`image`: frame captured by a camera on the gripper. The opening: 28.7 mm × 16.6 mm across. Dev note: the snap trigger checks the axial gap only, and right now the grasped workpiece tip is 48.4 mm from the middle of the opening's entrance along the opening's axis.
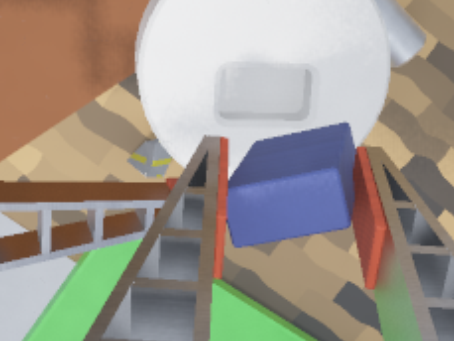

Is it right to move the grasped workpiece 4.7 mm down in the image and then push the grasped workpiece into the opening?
Not yet. That move goes the wrong way. Tilt the grasped workpiece's tail end 19.0° right and 2.3° down in the image, pivoting on its tip. Roll it 17.7° clockwise, as seen from its tail end. Move the grasped workpiece 4.7 mm up in the image. Then push it straight in.
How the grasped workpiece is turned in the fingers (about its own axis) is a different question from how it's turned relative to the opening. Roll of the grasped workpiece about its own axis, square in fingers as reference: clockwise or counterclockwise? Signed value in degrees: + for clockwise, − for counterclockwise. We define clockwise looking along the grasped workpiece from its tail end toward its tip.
-18.6
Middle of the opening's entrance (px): [266, 95]
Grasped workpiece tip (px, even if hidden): [306, 155]
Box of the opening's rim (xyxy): [219, 67, 314, 122]
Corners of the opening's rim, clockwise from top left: [222, 67], [314, 70], [310, 122], [219, 120]
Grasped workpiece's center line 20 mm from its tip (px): [297, 176]
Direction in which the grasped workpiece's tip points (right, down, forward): [0.21, -0.22, 0.95]
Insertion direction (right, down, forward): [-0.12, -0.26, 0.96]
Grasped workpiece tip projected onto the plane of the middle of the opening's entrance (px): [270, 110]
